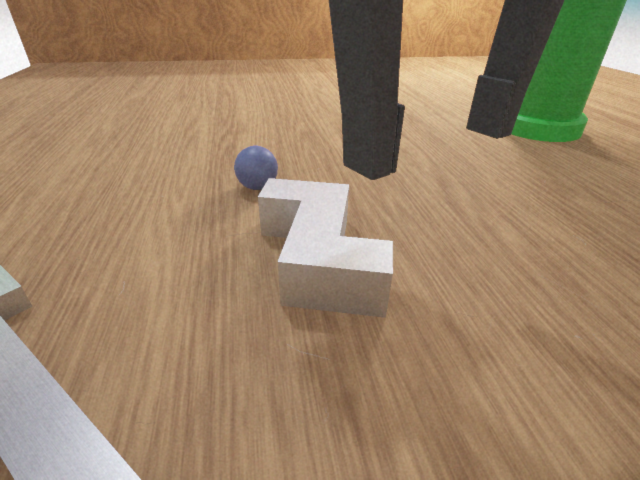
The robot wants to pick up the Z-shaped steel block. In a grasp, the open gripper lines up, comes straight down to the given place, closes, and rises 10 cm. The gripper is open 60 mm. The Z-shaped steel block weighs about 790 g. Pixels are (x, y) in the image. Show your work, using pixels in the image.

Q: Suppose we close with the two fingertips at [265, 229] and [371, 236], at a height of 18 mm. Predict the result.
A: Way in: clear.
The fingers overlap it by 10 mm from their tips.
Width at the pads: 26 mm
Once gripped, the pads press on it head-on.
Weight: about 790 g
Center of mass: [318, 237], 2 mm horizontally from the middle of where it's gripped
The pads can hold that.
Answer: It's held firmly, and lifts cleanly.
